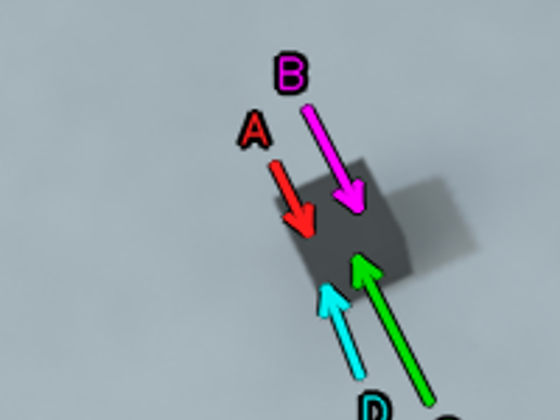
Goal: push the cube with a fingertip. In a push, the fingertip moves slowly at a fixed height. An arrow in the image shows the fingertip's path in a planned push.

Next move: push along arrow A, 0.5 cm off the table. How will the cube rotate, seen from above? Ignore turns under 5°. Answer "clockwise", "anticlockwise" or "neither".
anticlockwise
